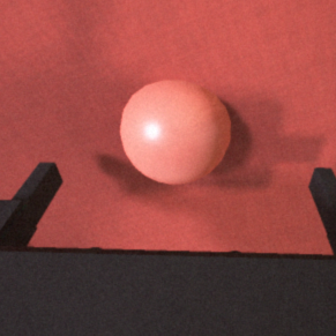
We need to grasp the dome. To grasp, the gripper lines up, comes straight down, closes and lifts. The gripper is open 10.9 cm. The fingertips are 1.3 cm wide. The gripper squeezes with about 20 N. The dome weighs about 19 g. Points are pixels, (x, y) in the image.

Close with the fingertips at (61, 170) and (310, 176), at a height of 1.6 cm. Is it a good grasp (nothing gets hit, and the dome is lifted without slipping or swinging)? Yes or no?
No
